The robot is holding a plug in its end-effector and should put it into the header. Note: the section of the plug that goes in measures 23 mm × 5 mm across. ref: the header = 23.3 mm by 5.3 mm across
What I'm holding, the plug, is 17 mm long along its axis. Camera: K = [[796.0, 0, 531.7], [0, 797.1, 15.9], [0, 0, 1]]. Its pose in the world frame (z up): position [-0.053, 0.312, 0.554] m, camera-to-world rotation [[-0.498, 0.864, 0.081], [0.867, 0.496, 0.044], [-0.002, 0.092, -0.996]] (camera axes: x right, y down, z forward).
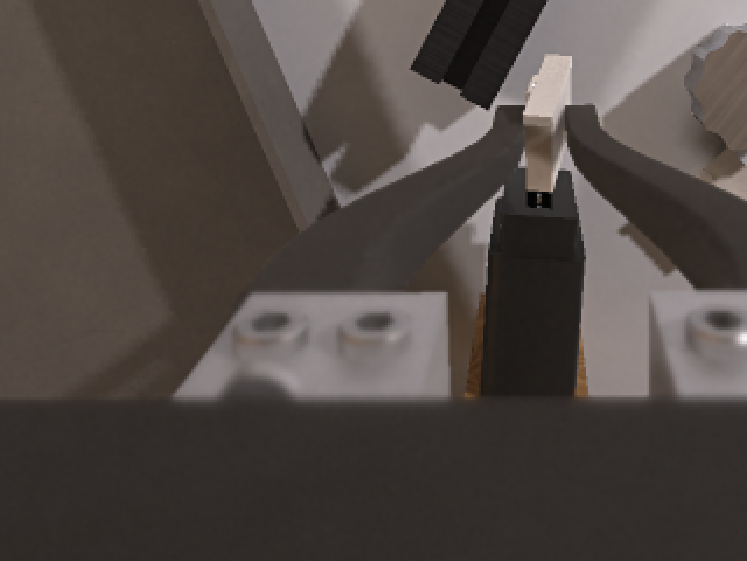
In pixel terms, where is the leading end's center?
[549, 158]
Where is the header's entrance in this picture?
[539, 190]
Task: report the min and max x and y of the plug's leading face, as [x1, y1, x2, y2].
[526, 127, 570, 193]
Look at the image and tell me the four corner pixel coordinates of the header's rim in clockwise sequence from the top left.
[527, 173], [550, 175], [552, 208], [526, 207]
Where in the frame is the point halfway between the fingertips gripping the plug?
[545, 112]
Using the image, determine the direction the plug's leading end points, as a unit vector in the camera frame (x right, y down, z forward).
[0.02, 0.91, 0.40]
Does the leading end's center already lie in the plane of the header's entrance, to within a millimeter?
No
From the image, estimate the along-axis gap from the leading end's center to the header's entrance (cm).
0.94
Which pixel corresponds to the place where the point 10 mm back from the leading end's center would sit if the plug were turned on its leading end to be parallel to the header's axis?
[553, 109]
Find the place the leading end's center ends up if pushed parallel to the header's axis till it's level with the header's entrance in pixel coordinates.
[546, 203]
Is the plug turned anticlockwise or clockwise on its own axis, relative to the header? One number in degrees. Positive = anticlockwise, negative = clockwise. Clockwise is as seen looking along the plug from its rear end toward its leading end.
-10
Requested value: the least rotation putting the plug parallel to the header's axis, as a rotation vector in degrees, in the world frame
[8, -17, -5]
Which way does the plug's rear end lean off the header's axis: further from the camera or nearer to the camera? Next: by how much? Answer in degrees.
19° nearer
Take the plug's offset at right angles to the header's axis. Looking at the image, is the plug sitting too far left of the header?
No
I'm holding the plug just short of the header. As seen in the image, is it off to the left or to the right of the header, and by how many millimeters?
To the right, 1.8 mm
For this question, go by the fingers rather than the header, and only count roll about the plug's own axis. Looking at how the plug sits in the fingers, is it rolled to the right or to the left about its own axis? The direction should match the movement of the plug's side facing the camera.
Left
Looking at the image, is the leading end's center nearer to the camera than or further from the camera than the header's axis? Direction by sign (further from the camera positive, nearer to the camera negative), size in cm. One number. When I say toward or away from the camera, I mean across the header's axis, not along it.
-0.86
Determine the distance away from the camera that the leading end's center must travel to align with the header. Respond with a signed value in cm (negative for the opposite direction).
0.86
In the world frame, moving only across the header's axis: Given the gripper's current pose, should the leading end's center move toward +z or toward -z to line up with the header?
-z
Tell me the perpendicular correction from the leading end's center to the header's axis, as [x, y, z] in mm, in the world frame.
[0.7, -1.3, -8.7]
